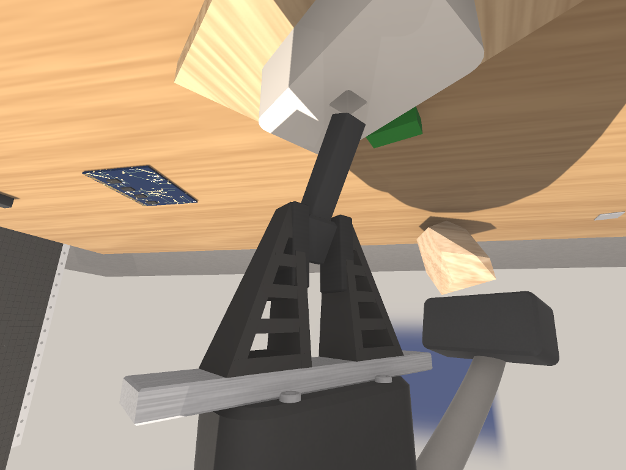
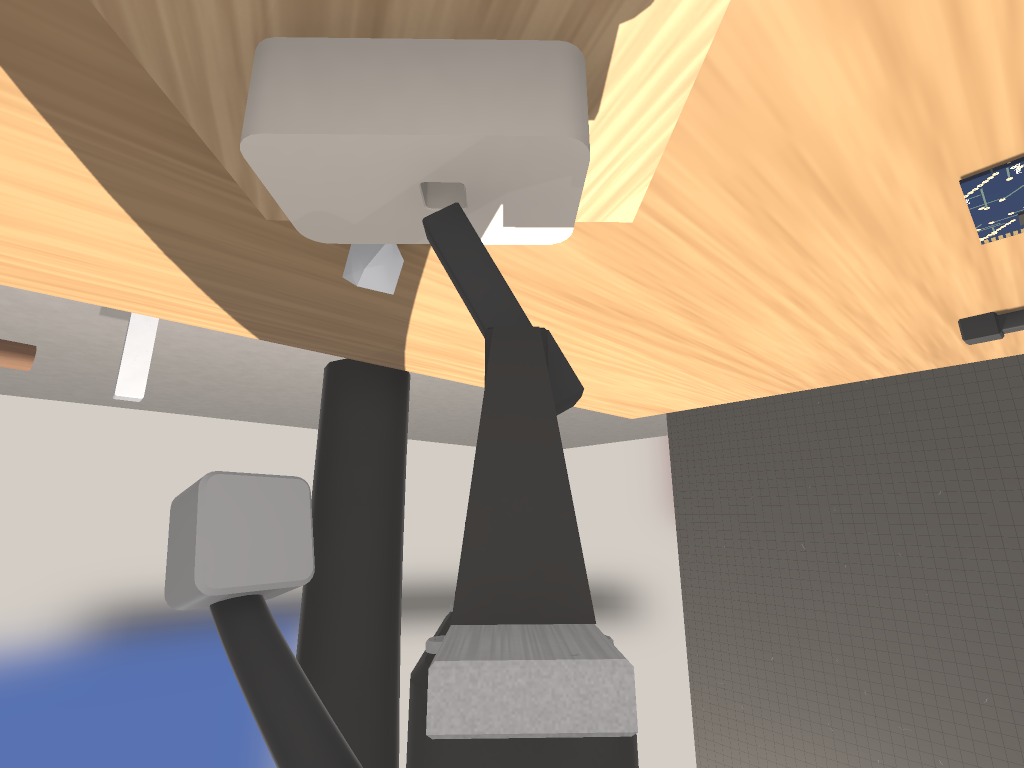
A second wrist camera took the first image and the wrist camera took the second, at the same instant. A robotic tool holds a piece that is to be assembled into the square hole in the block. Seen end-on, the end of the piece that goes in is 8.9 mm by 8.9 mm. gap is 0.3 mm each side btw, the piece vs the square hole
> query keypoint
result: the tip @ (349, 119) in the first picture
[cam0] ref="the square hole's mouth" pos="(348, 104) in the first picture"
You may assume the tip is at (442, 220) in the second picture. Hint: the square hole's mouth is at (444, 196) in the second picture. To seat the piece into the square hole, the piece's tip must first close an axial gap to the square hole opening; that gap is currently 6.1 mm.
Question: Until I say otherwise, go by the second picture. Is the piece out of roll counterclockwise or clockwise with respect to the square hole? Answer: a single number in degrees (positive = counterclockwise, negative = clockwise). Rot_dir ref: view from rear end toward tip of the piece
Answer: 0

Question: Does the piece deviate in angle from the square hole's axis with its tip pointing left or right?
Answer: left

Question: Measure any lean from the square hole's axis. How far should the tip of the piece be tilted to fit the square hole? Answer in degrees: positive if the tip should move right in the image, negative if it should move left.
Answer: +29°
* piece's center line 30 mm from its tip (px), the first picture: (318, 204)
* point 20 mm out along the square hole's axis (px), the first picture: (349, 156)
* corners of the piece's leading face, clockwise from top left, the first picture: (331, 113), (348, 112), (366, 124), (349, 125)
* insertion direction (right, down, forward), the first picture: [0.01, -0.96, 0.29]
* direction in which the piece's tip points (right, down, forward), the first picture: [0.34, -0.94, -0.10]
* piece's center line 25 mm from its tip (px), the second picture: (497, 314)
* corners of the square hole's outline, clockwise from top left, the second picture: (419, 183), (463, 183), (466, 209), (426, 209)
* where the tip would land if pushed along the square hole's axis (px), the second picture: (443, 196)
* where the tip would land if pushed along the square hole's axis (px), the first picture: (348, 103)
